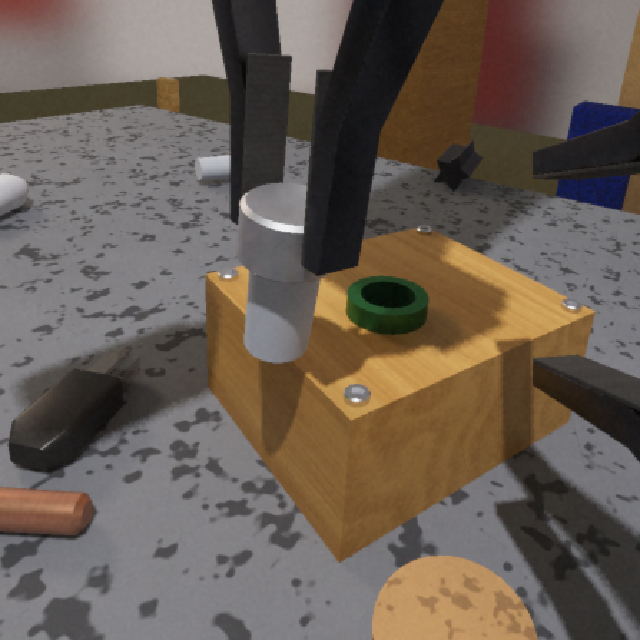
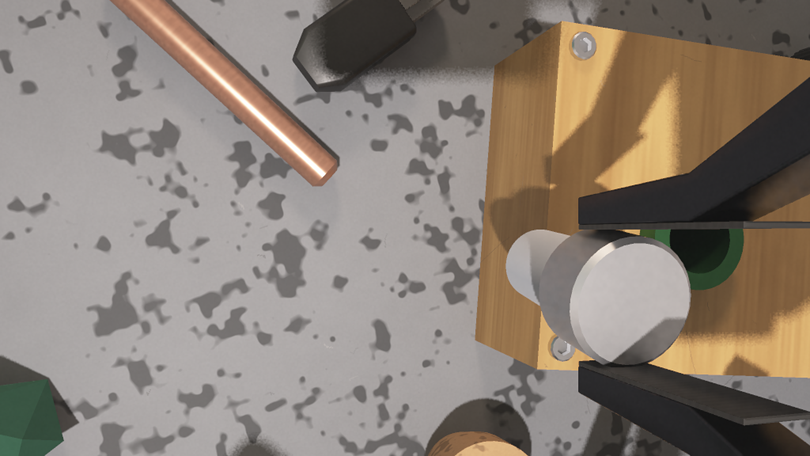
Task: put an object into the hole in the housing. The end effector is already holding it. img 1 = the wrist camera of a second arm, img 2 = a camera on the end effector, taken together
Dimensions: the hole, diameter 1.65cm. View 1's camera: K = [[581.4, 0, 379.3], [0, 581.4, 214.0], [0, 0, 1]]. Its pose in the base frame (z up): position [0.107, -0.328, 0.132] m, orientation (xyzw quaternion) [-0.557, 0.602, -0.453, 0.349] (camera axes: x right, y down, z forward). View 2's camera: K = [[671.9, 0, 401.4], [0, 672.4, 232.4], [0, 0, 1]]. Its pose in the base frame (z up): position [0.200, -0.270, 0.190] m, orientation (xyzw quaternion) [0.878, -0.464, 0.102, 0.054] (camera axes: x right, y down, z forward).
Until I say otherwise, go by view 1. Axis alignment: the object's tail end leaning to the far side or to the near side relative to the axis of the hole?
near side
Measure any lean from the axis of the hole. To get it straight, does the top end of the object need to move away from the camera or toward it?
Away
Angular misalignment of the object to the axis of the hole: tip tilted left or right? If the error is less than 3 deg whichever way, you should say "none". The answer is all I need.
left
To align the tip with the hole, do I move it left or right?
right
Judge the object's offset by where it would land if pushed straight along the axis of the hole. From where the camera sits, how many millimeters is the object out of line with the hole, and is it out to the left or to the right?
29.0 mm, to the left
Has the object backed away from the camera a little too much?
No
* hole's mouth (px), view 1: [388, 294]
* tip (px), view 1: [276, 341]
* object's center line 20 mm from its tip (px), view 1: [285, 272]
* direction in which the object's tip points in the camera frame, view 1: [-0.18, 0.88, 0.43]
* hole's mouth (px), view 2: [700, 239]
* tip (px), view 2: [538, 263]
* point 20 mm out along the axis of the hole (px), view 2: [763, 239]
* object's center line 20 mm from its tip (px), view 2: [583, 282]
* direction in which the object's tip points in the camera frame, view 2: [-0.23, -0.14, 0.96]
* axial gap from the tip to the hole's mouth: 2.2 mm
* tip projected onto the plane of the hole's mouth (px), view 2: [534, 263]
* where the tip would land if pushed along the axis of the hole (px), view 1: [276, 349]
